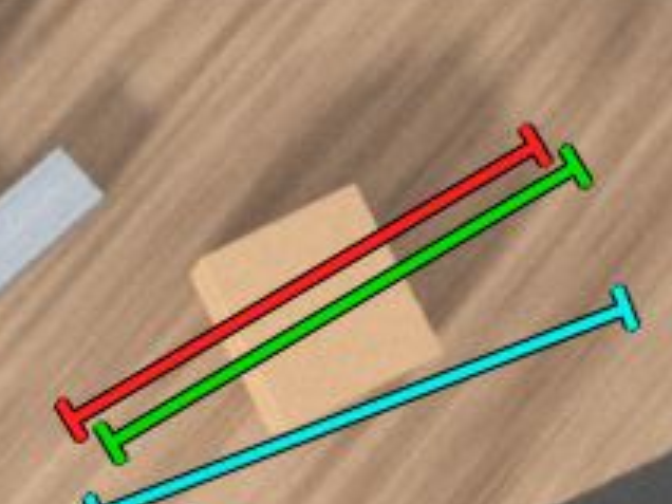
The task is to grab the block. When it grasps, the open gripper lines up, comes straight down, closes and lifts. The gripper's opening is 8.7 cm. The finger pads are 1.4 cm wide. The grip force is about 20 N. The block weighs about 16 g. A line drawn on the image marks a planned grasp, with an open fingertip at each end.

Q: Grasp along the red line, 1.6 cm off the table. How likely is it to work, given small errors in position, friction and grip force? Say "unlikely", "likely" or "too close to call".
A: likely
